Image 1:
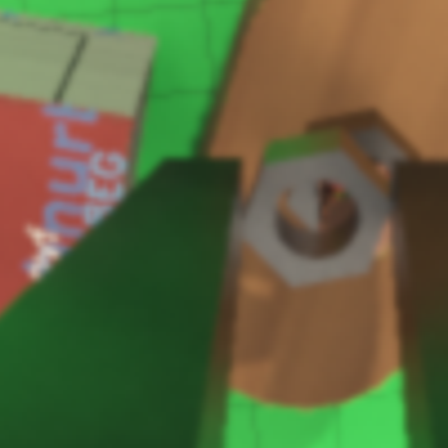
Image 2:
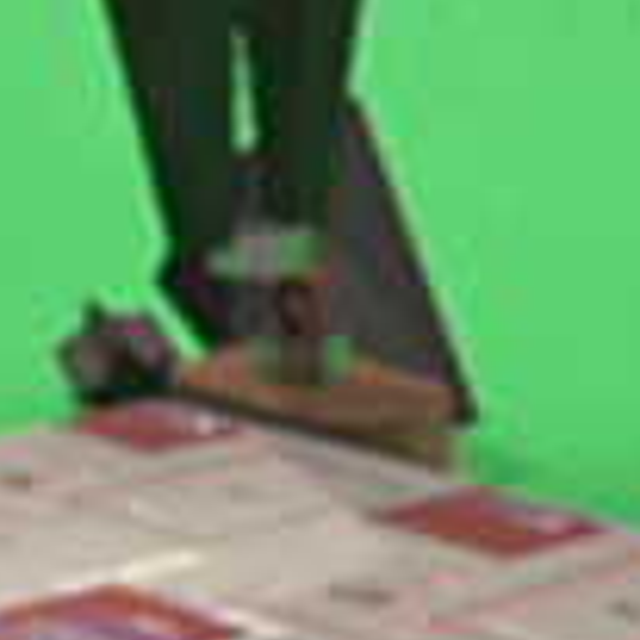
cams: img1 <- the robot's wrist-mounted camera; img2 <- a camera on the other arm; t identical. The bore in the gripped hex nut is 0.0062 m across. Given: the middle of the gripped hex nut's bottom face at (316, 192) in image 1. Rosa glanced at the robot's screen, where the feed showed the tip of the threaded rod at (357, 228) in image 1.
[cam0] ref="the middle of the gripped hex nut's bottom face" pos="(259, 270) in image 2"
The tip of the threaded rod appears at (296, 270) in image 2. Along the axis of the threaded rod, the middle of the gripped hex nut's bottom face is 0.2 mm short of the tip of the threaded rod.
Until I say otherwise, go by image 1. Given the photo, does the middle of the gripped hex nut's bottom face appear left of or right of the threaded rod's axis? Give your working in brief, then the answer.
Leading end at (316, 192), threaded rod at (357, 228)
Gap along the axis ≈ 0.2 mm
Pushed straight on, it lands at (316, 191)
Its miss has a component of 39.9 px left
Scale that way ≈ 13.46 px/mm
Offset = 39.9 / 13.46 = 3.0 mm
So: left
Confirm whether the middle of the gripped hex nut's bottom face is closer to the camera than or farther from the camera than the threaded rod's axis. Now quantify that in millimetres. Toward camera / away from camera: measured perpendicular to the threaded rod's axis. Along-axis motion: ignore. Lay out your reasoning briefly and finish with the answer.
Image 1: leading end at (316, 192), threaded rod at (357, 228)
Image 2: leading end at (259, 270), threaded rod at (296, 270)
Let g be the gap along the axis, d the offset away from image 1's camera, and s the offset to the right in image 1
s ≈ -3.0 mm
In image 1 it looks -2.8 mm out along the axis: 0.39 g + 0.92 d + 0.03 s = -2.8
In image 2 it looks 0.1 mm out along the axis: 0.98 g - 0.12 d + 0.15 s = 0.1
Solving: g = 0.2 mm, d = -3.0 mm
So: closer, 3.0 mm
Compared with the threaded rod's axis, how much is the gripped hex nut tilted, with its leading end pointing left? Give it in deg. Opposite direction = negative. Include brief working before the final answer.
Leading end at (316, 192)
10 mm back along its center line: (316, 247)
If it were straight, that would be at (316, 247)
The difference has a component of 0.0 px right
At about 14.6 px/mm, that's 0.0 / 14.6 = 0.0 mm
Its rear end leans asin(0.0 / 10) = 0° that way
So: 0
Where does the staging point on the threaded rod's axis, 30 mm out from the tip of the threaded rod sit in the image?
(367, 429)
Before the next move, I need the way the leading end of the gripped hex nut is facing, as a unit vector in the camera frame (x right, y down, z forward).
[0.00, -0.37, 0.93]
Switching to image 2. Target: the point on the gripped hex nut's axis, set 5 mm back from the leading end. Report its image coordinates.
(258, 227)
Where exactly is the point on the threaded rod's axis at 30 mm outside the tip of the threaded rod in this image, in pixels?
(286, 10)
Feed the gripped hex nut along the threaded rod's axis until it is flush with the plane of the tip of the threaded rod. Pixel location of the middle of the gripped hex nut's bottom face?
(260, 271)
